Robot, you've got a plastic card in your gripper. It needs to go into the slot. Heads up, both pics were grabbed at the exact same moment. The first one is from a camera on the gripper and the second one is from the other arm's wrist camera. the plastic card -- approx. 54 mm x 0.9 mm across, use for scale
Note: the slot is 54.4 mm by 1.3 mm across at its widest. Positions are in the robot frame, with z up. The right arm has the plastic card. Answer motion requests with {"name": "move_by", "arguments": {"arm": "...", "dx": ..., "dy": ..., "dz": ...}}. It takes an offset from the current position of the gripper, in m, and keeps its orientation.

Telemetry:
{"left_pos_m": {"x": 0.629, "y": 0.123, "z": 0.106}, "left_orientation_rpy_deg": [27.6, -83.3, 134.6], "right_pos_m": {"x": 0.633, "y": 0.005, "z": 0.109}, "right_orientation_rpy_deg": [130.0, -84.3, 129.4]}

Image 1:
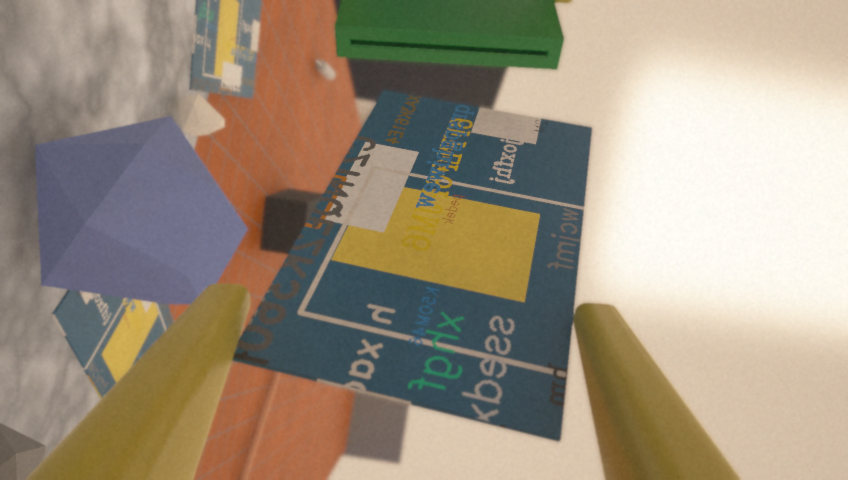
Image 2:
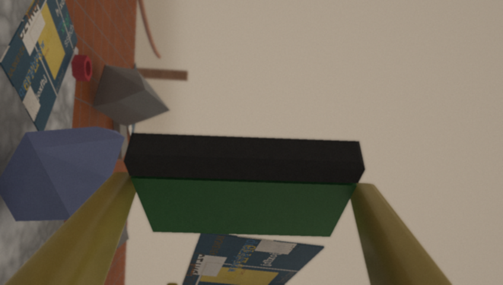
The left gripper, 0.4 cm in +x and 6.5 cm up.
{"name": "move_by", "arguments": {"arm": "left", "dx": 0.004, "dy": 0.000, "dz": 0.065}}
